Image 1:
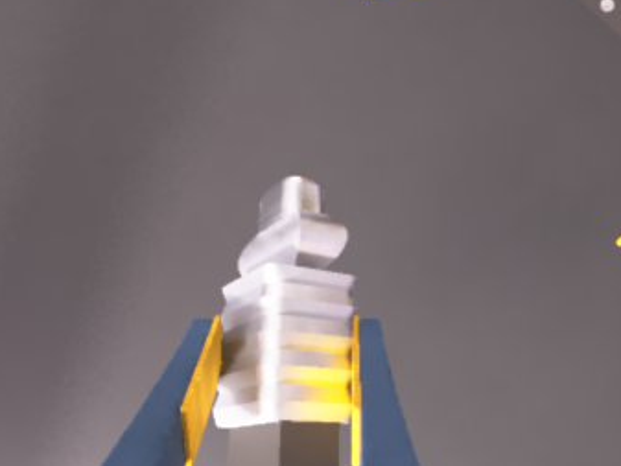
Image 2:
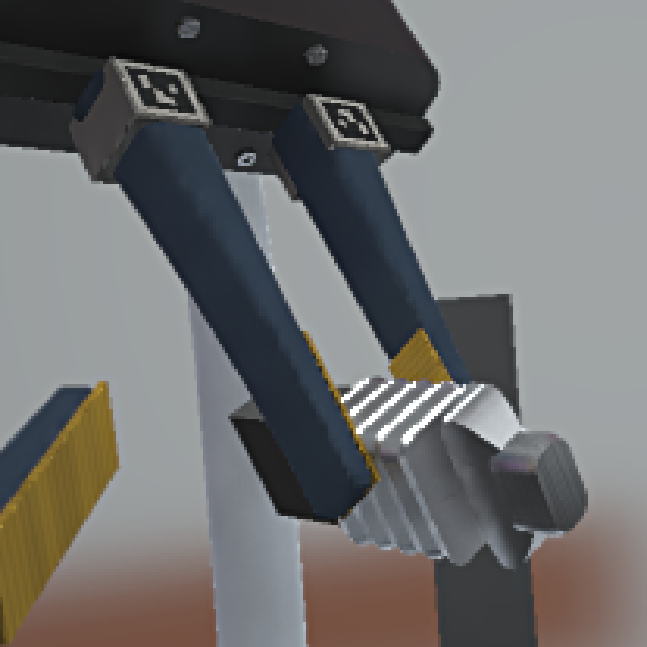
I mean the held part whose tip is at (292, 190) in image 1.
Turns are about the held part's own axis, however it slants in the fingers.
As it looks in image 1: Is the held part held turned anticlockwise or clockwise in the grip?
clockwise
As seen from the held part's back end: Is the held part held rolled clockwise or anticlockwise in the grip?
clockwise
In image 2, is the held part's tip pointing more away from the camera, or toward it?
toward
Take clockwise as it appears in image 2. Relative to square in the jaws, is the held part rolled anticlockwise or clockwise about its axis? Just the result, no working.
anticlockwise
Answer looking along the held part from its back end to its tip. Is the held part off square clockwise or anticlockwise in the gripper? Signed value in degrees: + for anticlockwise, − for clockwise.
-31
